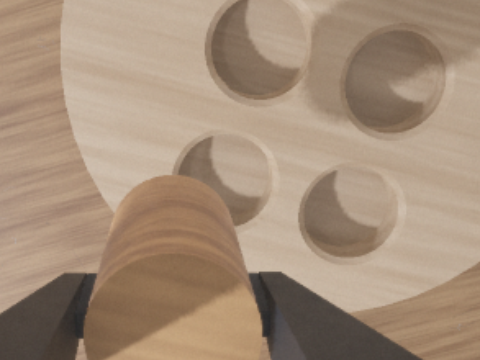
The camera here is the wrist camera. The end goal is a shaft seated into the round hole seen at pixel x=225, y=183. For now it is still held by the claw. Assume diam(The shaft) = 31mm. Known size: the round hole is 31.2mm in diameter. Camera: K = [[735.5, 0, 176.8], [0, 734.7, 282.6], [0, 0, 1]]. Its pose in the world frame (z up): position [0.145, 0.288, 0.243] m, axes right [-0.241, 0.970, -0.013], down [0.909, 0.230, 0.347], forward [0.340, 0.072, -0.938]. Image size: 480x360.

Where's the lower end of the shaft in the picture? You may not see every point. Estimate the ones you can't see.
[172, 235]
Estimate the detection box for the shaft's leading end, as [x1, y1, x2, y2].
[111, 175, 233, 292]
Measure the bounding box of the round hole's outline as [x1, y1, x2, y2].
[177, 135, 273, 229]
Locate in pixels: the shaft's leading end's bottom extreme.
[172, 292]
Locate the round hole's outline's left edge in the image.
[177, 183]
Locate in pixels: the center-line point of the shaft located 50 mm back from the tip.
[172, 311]
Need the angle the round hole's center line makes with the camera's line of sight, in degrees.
13 degrees
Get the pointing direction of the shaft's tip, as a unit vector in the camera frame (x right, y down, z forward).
[-0.01, -0.35, 0.94]
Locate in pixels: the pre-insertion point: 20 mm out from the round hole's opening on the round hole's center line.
[228, 198]
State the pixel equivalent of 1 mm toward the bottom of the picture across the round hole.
3.0
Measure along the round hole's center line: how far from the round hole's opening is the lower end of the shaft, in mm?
Unclear from nearly end-on: roughly 53 to 78 mm. A side view would settle it.
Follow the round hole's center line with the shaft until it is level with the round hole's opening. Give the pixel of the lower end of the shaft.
[175, 185]
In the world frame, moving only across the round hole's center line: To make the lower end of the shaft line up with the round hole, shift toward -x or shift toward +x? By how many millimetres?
-x, 4.5 mm
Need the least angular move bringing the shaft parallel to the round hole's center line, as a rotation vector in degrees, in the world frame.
[1, 0, 0]
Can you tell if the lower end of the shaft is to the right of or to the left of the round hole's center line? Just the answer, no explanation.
left
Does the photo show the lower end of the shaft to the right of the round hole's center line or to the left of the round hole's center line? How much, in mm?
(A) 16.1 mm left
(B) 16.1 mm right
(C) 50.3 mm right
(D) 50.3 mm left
A
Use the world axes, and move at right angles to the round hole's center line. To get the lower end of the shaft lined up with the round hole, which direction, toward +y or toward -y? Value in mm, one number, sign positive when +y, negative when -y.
15.4
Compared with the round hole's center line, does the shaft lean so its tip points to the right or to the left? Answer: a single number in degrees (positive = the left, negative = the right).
1
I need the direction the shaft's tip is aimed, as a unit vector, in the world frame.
[0.01, -0.02, -1.00]
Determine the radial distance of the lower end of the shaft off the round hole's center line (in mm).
16.1 mm
